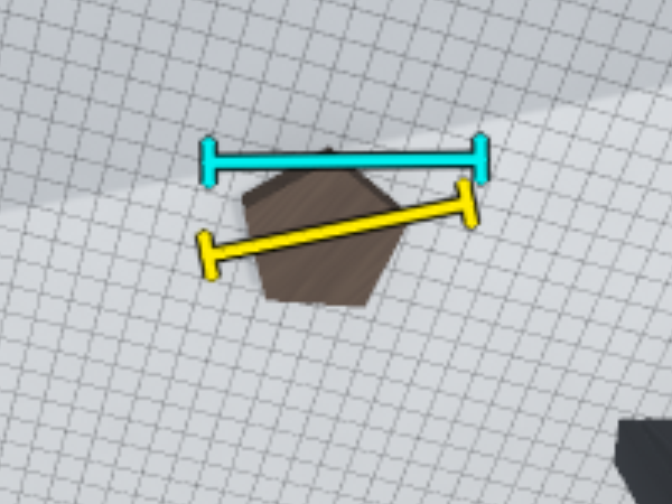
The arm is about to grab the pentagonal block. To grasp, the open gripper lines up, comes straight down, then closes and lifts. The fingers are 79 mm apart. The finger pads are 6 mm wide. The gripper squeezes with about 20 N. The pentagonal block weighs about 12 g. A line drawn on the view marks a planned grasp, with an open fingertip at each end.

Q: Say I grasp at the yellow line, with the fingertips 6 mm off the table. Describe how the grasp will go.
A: It's held firmly, and lifts cleanly.
